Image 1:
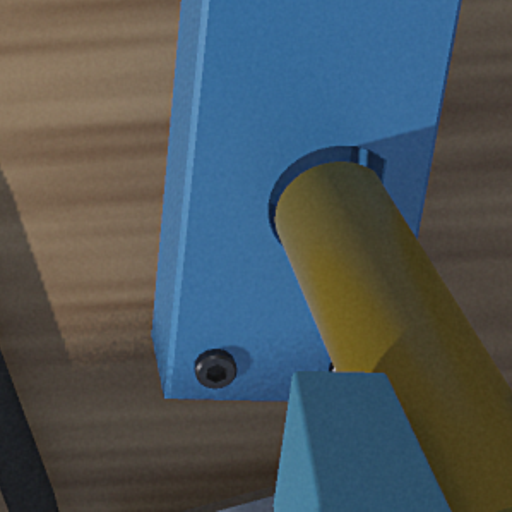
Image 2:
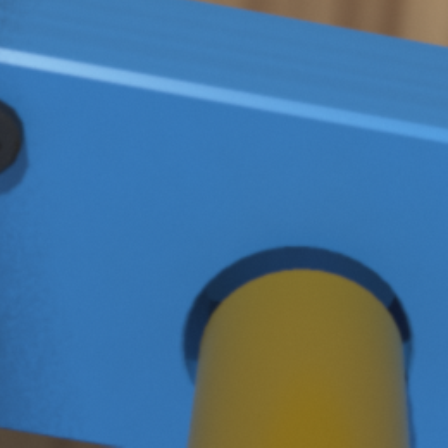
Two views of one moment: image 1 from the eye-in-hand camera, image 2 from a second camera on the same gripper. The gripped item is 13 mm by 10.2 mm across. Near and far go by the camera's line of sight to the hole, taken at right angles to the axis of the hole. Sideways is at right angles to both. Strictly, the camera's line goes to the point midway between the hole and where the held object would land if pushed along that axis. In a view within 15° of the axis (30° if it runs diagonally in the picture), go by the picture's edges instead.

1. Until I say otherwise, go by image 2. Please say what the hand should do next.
Move the gripped item 0.7 mm away from the camera. Then push it straight in.
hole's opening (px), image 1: (336, 206)
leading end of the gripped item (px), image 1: (334, 214)
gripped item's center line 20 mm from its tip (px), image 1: (390, 322)
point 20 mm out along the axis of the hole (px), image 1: (391, 311)
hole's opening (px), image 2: (297, 350)
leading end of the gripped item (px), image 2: (301, 360)
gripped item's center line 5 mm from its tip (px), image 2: (300, 409)
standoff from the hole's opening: 2.1 mm
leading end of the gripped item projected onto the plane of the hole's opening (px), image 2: (302, 340)
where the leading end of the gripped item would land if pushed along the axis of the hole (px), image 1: (329, 204)
